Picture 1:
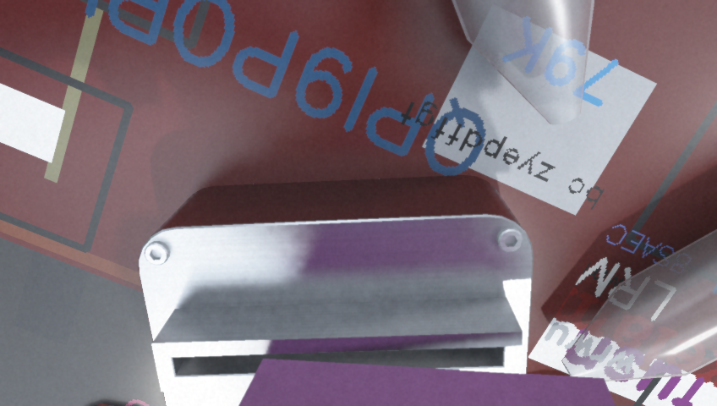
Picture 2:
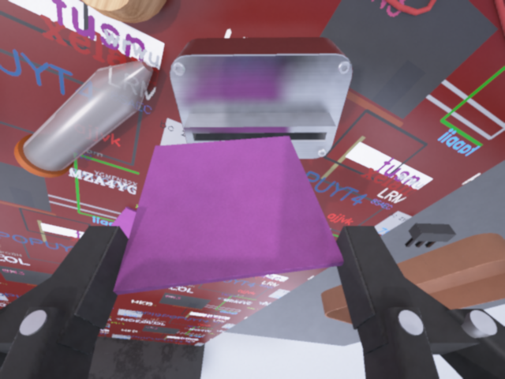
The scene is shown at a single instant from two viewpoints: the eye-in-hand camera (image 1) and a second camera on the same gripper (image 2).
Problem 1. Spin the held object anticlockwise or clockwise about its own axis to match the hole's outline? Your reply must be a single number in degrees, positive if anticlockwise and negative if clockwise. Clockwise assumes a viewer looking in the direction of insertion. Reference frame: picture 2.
0.5
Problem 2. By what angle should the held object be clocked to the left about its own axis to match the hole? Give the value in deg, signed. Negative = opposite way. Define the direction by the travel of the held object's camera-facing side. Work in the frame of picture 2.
0.5
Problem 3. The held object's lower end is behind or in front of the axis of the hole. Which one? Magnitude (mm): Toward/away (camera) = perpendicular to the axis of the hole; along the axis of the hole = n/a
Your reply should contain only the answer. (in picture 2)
1.8 mm behind
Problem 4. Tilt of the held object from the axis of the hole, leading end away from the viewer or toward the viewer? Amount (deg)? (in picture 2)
0.8 deg away
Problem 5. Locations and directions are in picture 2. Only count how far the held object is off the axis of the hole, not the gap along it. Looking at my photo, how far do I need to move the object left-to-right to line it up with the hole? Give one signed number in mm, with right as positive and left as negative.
+17.6 mm
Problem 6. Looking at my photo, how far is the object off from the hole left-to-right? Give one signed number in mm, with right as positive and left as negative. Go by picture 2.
-17.6 mm
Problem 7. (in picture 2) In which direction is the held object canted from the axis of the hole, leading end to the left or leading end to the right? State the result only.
Left
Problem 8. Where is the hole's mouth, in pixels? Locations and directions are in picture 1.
(336, 362)
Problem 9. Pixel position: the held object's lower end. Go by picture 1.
(425, 372)
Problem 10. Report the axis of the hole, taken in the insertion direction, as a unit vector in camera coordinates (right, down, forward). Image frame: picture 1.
[0.03, -0.33, 0.94]
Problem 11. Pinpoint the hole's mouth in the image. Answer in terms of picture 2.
(259, 137)
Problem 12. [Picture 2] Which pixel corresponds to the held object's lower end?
(224, 142)
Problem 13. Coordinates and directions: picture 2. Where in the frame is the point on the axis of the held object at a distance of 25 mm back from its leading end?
(226, 176)
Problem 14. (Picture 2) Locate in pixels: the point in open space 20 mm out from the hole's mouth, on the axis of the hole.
(260, 161)
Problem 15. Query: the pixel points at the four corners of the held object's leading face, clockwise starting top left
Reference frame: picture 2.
(156, 145), (288, 135), (287, 139), (157, 149)
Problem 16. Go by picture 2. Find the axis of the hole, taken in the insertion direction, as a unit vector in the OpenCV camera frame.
[0.00, -0.71, 0.70]
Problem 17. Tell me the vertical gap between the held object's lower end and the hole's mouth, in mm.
4.4
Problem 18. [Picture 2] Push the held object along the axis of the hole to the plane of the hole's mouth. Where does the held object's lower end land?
(224, 137)
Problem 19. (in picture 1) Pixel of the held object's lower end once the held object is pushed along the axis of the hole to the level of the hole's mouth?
(423, 358)
